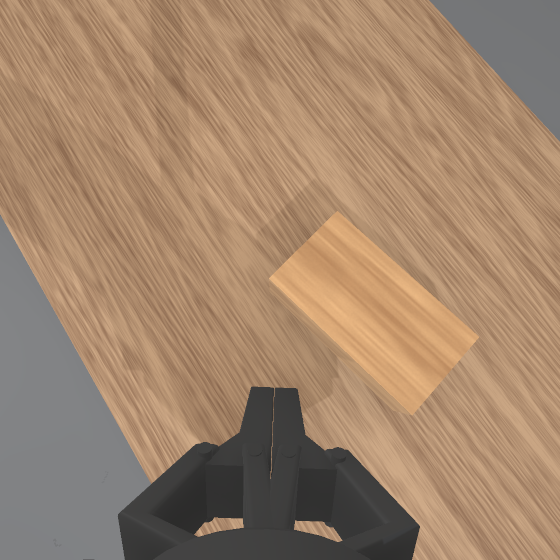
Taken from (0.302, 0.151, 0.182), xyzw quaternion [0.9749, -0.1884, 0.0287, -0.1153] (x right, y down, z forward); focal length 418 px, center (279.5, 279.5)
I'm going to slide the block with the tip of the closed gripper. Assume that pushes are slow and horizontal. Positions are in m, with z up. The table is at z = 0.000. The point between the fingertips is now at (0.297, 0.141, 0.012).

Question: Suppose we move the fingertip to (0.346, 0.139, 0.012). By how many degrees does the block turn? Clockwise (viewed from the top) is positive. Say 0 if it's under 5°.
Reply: -28

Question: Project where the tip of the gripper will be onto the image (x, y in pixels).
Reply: (389, 368)

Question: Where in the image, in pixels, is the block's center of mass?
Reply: (365, 312)

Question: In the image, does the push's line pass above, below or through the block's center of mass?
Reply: Below it
